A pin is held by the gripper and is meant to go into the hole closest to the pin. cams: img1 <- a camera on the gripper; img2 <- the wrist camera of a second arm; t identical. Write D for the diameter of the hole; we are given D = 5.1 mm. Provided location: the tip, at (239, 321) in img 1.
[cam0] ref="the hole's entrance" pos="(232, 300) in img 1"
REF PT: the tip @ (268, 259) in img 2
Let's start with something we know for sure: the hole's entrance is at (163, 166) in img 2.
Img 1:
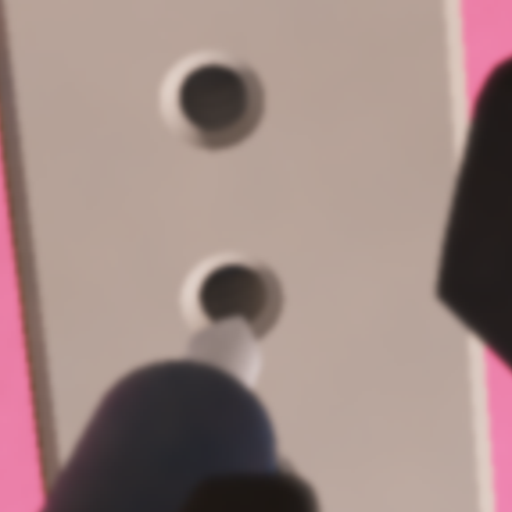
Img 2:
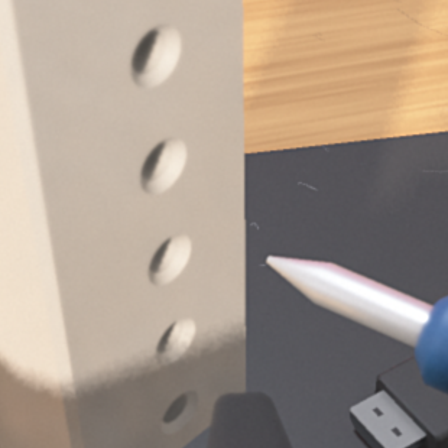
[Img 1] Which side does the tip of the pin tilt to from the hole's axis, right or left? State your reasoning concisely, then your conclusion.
Tip at (239, 321)
20 mm back along its center line: (189, 433)
If it were straight, that would be at (256, 427)
The difference has a component of 67.5 px left
At about 17.19 px/mm, that's 67.5 / 17.19 = 3.9 mm
Its rear end leans asin(3.9 / 20) = 11° that way, so its tip points right
Answer: Right
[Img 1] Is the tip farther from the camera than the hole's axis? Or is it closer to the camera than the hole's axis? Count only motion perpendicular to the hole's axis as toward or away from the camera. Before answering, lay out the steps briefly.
Img 1: tip at (239, 321), hole at (232, 300)
Img 2: tip at (268, 259), hole at (163, 166)
Let g be the gap along the axis, d the offset away from img 1's camera, and s the offset to the right in img 1
s ≈ 0.2 mm
In img 1 it looks 1.5 mm out along the axis: 0.31 g + 0.95 d = 1.5
In img 2 it looks 15.4 mm out along the axis: 0.81 g - 0.48 d - 0.34 s = 15.4
Solving: g = 16.8 mm, d = -3.9 mm
Answer: Closer
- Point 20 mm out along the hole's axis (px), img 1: (247, 394)
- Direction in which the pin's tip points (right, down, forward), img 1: [-0.03, -0.31, 0.95]
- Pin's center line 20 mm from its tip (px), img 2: (428, 329)
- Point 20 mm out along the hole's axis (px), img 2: (291, 248)
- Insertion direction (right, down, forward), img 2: [-0.74, -0.49, 0.46]
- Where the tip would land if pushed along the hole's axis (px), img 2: (165, 192)
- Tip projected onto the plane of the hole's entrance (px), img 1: (227, 249)
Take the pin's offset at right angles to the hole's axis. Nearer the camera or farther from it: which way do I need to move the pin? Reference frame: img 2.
Nearer the camera.
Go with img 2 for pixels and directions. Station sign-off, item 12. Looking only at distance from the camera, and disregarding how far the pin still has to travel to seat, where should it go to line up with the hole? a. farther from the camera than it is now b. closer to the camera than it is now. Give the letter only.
b
